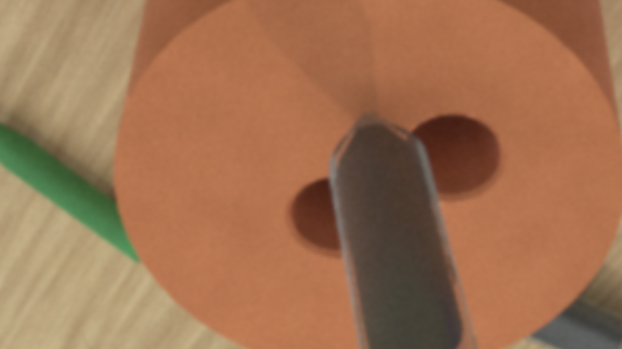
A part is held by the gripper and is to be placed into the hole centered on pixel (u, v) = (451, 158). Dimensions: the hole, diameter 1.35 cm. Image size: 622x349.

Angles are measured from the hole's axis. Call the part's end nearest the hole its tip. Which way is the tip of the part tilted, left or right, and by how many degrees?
Left, 7 degrees

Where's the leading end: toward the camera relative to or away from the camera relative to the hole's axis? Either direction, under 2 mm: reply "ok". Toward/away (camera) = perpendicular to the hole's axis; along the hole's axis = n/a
Toward

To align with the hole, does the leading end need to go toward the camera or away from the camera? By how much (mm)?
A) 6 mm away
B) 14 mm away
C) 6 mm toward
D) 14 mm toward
A

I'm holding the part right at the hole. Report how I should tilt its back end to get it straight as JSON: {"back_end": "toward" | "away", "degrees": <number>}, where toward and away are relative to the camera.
{"back_end": "away", "degrees": 7}

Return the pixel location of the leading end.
(368, 122)

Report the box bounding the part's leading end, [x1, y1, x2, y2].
[356, 112, 380, 133]

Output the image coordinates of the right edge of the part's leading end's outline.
(380, 122)

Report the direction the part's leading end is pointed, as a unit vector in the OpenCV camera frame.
[-0.15, -0.65, 0.74]

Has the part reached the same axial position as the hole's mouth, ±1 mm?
Yes

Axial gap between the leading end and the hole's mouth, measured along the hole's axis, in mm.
0 mm

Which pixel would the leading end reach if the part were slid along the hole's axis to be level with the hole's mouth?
(368, 120)

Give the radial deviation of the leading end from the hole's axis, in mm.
13 mm
